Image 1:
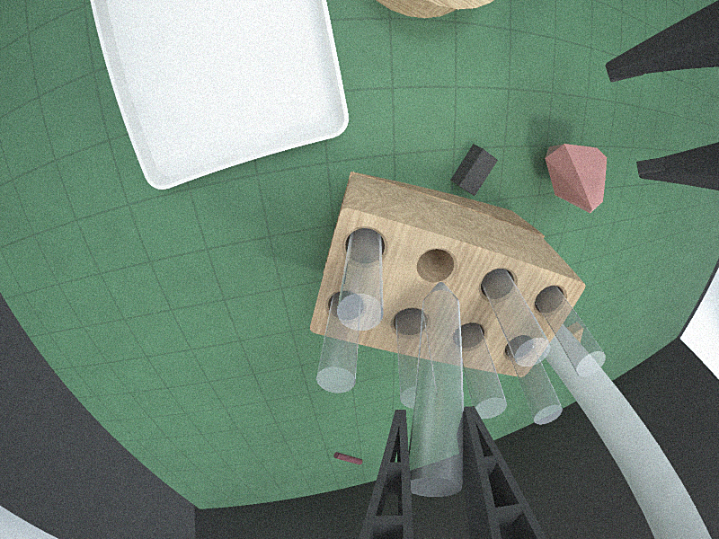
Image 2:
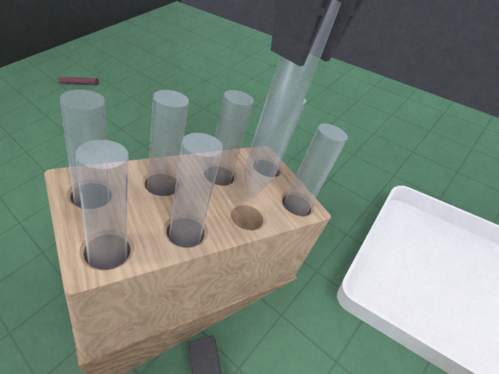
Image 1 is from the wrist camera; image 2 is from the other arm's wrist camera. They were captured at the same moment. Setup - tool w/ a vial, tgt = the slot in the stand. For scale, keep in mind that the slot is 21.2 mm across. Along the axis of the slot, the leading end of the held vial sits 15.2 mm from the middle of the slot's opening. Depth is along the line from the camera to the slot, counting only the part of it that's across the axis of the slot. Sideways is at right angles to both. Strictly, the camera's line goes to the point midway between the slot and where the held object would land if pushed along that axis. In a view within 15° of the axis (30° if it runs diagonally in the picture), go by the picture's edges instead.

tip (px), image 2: (251, 196)
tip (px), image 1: (440, 285)
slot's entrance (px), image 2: (247, 215)
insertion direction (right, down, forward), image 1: [0.05, -0.49, 0.87]
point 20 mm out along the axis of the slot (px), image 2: (256, 192)
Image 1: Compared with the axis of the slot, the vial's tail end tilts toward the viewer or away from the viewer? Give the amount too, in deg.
away, 2°
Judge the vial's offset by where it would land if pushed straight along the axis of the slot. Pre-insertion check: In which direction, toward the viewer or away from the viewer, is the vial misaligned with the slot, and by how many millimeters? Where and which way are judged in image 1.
Away from the viewer, 2.3 mm
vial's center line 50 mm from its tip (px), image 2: (278, 117)
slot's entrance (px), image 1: (435, 267)
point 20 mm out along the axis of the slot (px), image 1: (441, 286)
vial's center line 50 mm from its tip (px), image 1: (440, 357)
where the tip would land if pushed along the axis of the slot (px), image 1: (436, 271)
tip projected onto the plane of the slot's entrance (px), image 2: (244, 213)
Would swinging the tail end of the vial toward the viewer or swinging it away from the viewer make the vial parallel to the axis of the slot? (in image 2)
toward
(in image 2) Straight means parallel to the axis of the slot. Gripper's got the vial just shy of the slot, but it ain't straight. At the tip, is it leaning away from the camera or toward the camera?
Toward
